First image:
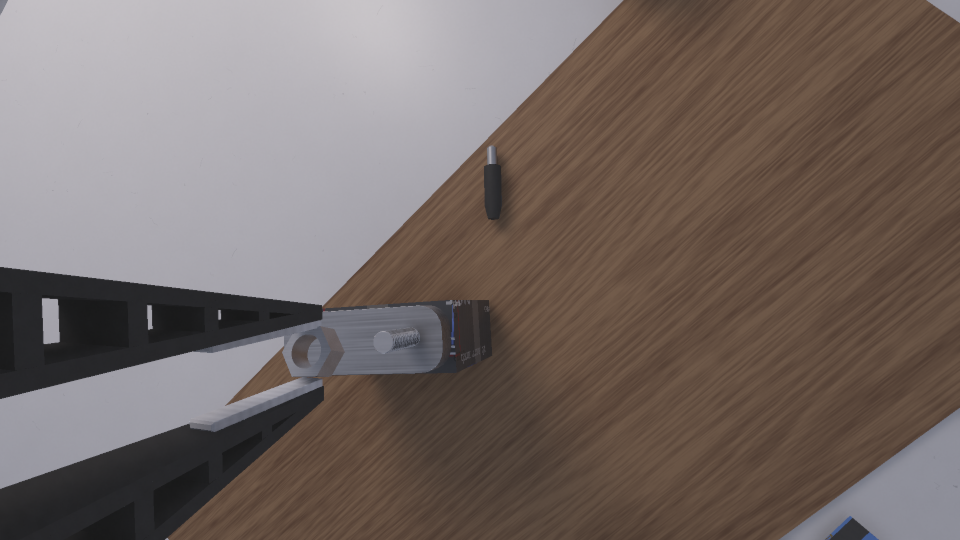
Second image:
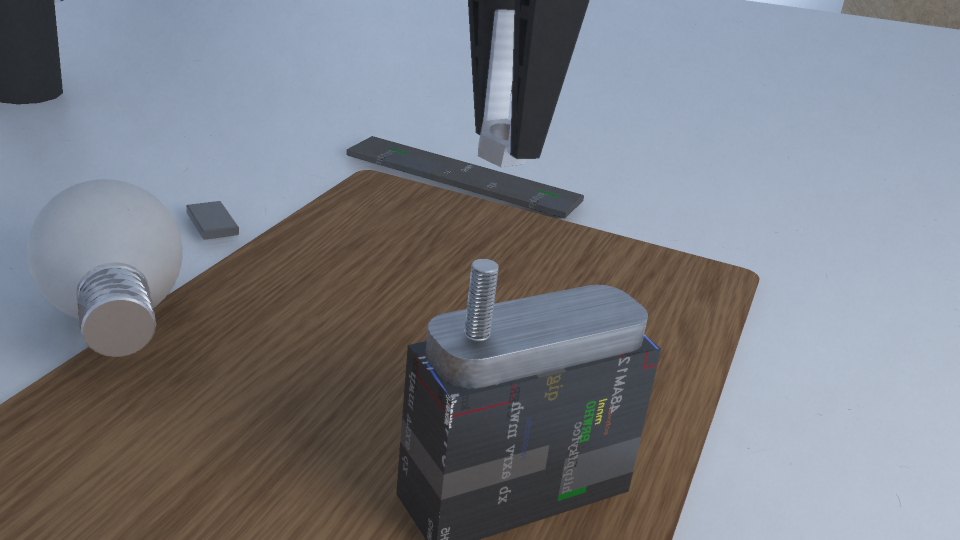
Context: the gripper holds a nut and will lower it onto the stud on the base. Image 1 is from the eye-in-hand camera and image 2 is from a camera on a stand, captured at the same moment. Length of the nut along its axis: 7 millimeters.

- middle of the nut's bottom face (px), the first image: [321, 353]
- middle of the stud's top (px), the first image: [382, 342]
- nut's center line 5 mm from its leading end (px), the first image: [310, 351]
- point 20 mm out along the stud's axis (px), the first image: [351, 348]
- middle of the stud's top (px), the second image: [485, 264]
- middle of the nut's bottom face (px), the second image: [501, 153]
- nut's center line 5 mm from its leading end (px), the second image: [504, 137]
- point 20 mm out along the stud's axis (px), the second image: [492, 201]
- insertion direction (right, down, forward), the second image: [-0.10, 0.88, 0.47]
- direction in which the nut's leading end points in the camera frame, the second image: [-0.17, 0.78, 0.60]
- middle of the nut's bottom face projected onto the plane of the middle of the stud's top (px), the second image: [488, 264]
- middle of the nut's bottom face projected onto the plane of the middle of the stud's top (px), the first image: [380, 342]
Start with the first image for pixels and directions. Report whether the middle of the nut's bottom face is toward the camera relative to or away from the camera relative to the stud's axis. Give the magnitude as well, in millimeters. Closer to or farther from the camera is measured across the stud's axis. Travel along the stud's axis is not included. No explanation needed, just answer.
away, 0.9 mm
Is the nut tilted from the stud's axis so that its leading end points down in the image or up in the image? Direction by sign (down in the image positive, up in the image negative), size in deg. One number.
9.9
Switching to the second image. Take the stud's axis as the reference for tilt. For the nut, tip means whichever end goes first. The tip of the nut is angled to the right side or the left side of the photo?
It is angled to the left side.
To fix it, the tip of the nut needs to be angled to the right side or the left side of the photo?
It needs to be angled to the right side.
